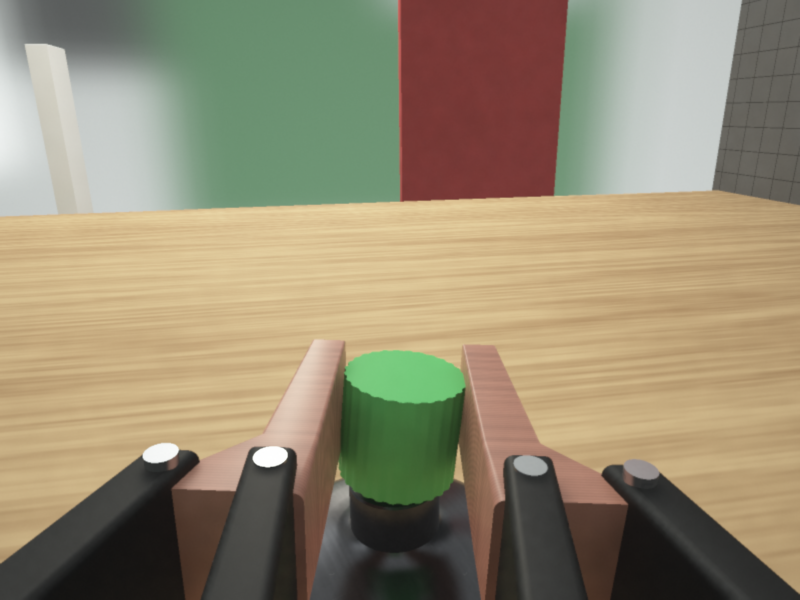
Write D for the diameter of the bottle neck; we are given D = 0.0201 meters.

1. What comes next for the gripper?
Swing the grasped lid's top 6° left, pivoting on its bottom. Then slide it straight on.
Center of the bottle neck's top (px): [394, 478]
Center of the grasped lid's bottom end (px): [396, 467]
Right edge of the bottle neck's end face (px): [437, 477]
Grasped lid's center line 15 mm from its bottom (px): [402, 406]
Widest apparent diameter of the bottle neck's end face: 87 px
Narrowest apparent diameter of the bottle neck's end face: 53 px
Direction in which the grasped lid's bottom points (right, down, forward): [-0.09, 0.95, 0.30]
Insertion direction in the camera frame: [0.01, 0.95, 0.31]
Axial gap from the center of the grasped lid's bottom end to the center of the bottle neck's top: 2.9 mm
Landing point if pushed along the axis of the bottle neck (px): [396, 478]
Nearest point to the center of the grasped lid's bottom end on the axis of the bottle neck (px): [394, 467]
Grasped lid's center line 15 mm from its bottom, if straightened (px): [395, 406]
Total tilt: 6°
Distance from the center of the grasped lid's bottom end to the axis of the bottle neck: 0.5 mm
